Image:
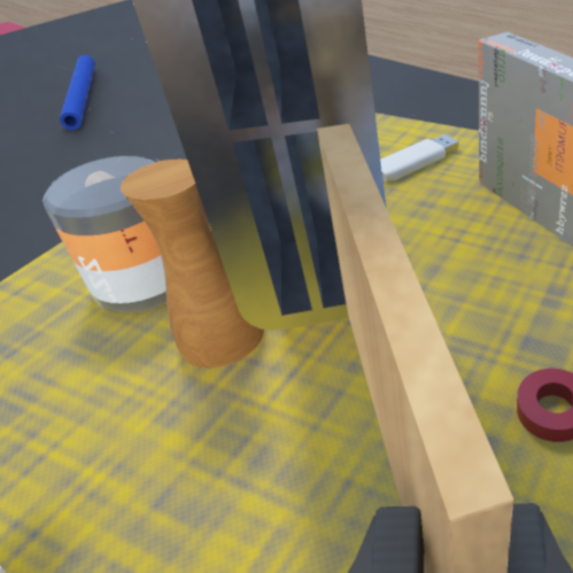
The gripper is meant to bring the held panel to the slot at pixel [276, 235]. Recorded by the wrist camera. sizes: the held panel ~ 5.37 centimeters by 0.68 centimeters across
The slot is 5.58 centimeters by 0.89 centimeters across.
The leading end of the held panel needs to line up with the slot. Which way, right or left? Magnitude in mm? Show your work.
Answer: Tip at x=348, y=229, slot at x=276, y=235
Gap along the axis ≈ 15.5 mm
Pushed straight in, it lands at x=342, y=195
Its miss has a component of 69.0 px right
Scale that way ≈ 3.96 px/mm
Offset = 69.0 / 3.96 = 17.4 mm
=> 17.4 mm left
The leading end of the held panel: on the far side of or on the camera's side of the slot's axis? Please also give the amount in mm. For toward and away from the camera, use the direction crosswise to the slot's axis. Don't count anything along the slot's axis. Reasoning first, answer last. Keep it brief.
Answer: Tip at x=348, y=229, slot at x=276, y=235
Gap along the axis ≈ 15.5 mm
Pushed straight in, it lands at x=342, y=195
Its miss has a component of 36.7 px towards the camera
Scale that way ≈ 3.23 px/mm
Offset = 36.7 / 3.23 = 11.4 mm
=> 11.4 mm to the camera's side
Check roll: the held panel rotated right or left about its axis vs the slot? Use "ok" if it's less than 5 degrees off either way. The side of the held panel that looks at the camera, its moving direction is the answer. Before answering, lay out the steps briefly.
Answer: Across its tip, its midline runs from x=334, y=231 to x=362, y=226
Matched to the slot, that would run from x=334, y=232 to x=362, y=226
So it's rolled about 1° right
=> ok
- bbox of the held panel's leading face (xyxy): [316, 123, 373, 313]
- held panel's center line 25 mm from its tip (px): x=371, y=296
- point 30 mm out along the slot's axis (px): x=277, y=312
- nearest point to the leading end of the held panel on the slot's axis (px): x=277, y=272
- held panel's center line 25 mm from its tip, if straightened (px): x=359, y=297
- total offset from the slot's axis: 20.8 mm
